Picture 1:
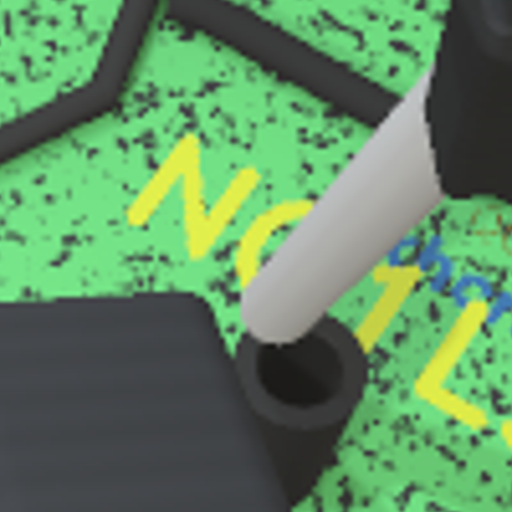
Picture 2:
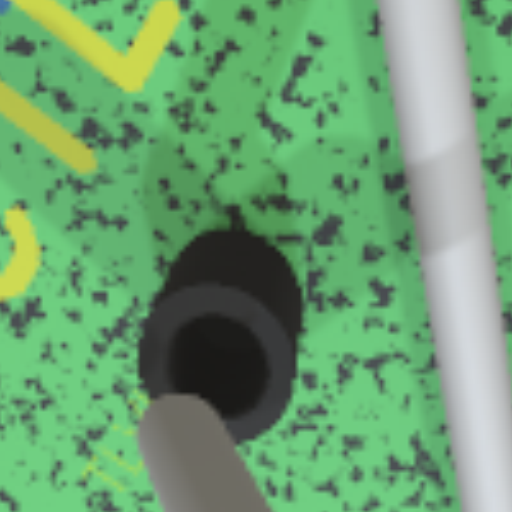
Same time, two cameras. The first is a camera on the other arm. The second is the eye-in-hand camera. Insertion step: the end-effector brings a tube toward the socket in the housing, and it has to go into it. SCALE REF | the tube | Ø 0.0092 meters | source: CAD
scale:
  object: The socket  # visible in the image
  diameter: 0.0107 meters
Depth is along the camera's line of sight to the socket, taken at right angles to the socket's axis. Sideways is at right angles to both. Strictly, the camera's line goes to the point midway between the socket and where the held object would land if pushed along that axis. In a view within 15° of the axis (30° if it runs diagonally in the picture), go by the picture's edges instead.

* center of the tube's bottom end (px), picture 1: x=277, y=307
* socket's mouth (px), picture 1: x=300, y=366
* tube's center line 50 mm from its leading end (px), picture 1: x=381, y=196
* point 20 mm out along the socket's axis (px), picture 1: x=332, y=296
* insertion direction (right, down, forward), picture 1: [0.02, 0.38, 0.93]
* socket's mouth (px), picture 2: x=216, y=367
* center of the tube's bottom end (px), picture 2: x=180, y=437
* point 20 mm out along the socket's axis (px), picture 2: x=202, y=422
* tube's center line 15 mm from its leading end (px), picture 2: x=202, y=482
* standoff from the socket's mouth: 10.3 mm
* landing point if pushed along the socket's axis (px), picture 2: x=189, y=409
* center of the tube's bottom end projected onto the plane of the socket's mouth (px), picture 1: x=262, y=343
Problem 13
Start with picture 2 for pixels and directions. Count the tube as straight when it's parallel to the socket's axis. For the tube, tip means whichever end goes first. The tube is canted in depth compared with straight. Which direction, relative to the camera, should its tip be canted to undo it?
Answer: Toward the camera
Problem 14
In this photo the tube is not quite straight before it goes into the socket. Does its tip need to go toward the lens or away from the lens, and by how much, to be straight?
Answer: Toward the lens, 5°
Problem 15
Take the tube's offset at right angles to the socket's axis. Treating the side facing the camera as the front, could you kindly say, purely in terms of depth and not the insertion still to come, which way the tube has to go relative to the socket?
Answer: Toward the front
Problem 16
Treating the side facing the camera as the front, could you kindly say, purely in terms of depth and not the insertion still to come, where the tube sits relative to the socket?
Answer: Behind it
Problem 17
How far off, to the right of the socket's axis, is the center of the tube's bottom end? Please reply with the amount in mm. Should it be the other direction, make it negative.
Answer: -1.6
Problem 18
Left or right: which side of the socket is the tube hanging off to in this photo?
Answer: left
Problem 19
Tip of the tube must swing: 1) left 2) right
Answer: 2
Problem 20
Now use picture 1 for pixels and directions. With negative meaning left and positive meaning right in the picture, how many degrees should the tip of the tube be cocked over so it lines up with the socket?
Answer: 6°
